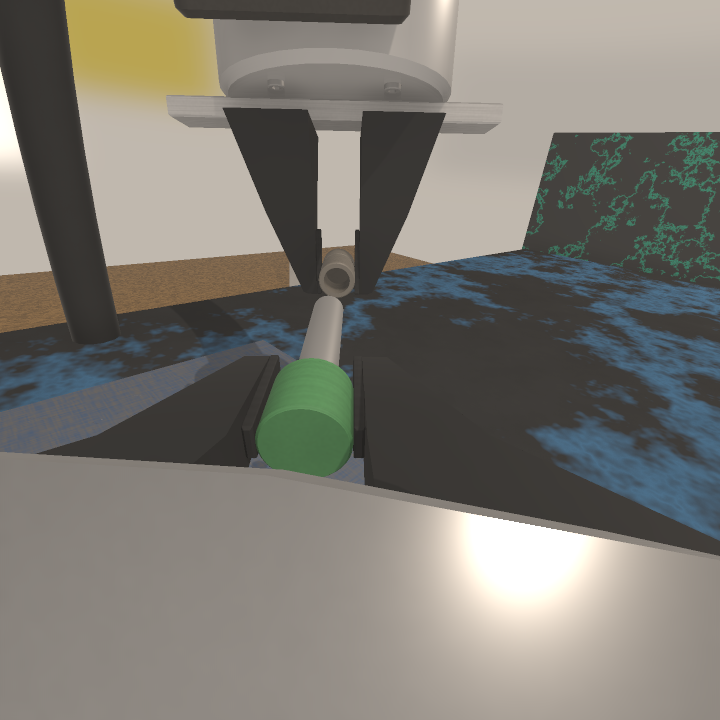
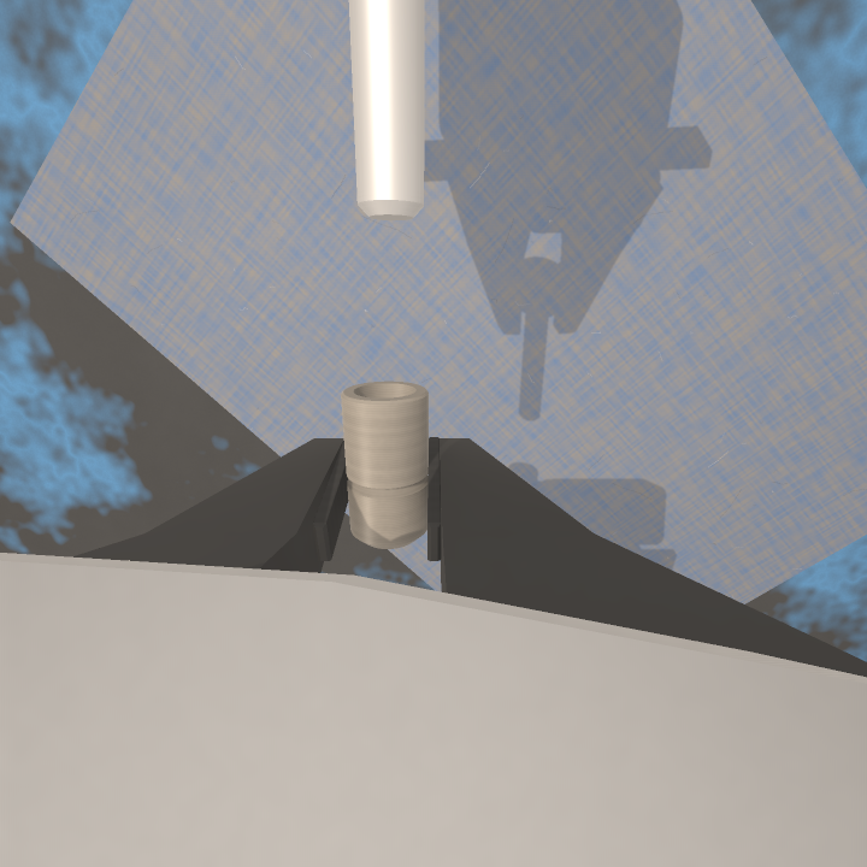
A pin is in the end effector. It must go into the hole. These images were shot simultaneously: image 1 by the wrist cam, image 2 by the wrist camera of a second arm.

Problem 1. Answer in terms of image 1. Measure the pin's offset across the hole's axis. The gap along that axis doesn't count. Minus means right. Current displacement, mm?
1.3 mm
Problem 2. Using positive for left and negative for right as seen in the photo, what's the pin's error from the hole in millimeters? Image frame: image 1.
+1.3 mm
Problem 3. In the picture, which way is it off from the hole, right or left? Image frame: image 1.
left
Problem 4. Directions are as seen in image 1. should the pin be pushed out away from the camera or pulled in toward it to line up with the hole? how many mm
pulled in toward the camera, 1.7 mm
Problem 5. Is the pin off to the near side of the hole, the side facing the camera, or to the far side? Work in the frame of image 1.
far
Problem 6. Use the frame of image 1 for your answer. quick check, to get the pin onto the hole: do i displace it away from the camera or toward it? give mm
toward the camera, 1.7 mm
